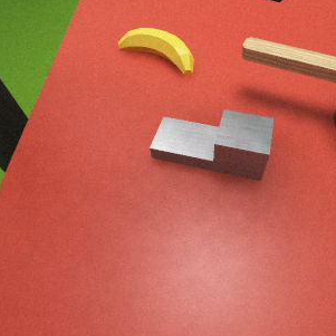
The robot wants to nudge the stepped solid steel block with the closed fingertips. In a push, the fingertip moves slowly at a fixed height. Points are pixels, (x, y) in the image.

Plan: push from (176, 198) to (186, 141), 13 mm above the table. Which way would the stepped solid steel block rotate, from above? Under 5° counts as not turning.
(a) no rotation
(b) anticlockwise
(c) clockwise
c
